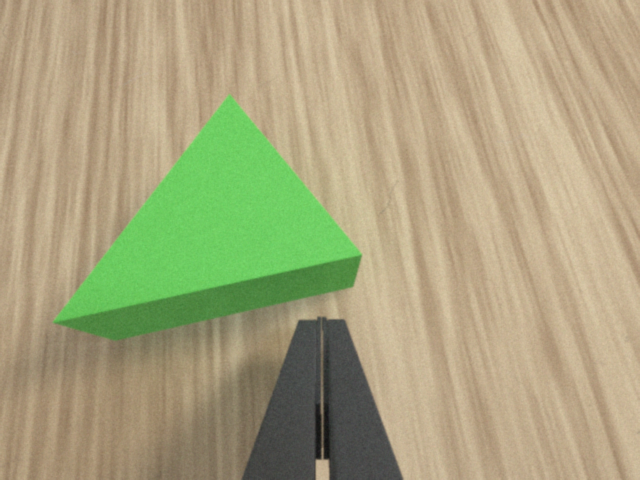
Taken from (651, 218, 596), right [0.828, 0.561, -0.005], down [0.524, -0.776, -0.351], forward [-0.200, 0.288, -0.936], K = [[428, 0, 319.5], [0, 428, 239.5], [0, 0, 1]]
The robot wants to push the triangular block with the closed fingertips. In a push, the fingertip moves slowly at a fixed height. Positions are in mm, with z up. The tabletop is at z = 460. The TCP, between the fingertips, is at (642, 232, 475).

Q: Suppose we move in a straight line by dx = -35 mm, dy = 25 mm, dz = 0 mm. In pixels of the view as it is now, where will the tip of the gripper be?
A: (273, 209)

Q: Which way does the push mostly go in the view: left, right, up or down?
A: up

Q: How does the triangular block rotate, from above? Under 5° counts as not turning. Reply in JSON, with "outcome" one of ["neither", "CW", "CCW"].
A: {"outcome": "CCW"}

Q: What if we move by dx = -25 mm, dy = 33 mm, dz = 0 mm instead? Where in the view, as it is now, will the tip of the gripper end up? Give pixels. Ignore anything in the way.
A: (314, 203)

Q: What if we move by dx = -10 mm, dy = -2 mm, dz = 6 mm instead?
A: (285, 320)

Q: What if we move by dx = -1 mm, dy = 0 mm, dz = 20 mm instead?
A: (318, 326)

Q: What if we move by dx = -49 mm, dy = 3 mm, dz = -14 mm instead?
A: (205, 255)
